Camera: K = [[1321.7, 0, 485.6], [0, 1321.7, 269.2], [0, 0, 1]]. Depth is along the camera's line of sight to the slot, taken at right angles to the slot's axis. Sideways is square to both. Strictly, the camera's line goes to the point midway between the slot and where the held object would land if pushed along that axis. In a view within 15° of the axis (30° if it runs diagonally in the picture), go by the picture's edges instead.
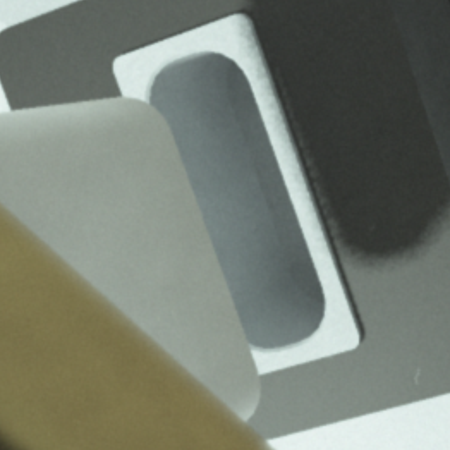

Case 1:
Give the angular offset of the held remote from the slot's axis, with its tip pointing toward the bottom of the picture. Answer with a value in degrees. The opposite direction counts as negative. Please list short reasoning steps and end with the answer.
Tip at (163, 269)
10 mm back along its center line: (123, 285)
If it were straight, that would be at (124, 288)
The difference has a component of 3.4 px toward the top of the picture
At about 8.63 px/mm, that's 3.4 / 8.63 = 0.4 mm
Its back end leans asin(0.4 / 10) = 2° that way, so its tip points toward the bottom of the picture
Answer: 2

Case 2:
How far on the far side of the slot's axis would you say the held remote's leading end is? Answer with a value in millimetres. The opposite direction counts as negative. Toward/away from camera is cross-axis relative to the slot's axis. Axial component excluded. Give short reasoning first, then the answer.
Tip at (163, 269), slot at (236, 203)
Gap along the axis ≈ 27.3 mm
Pushed straight in, it lands at (249, 225)
Its miss has a component of 2.2 px to the near side
Scale that way ≈ 6.36 px/mm
Offset = 2.2 / 6.36 = 0.3 mm
Answer: -0.3

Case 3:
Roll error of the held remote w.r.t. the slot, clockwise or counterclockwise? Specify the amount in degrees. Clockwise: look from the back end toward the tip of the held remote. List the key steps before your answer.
Across its tip, its midline runs from (103, 106) to (221, 427)
Matched to the slot, that would run from (105, 105) to (218, 428)
So it's rolled about 1° counterclockwise
Answer: 1 degree counterclockwise

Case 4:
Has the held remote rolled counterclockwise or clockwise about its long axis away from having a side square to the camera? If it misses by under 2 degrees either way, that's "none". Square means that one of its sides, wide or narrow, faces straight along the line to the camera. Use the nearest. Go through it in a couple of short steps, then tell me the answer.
Across its tip, its midline runs from (103, 106) to (221, 427)
Square to the camera, that would run from (95, 109) to (229, 424)
So it's rolled about 3° clockwise
Answer: Clockwise

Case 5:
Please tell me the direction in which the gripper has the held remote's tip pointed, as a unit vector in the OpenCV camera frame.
[0.23, -0.19, 0.95]

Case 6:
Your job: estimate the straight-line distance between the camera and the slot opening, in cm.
19.3 cm

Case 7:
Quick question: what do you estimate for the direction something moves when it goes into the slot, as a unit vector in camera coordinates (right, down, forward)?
[0.22, -0.23, 0.95]
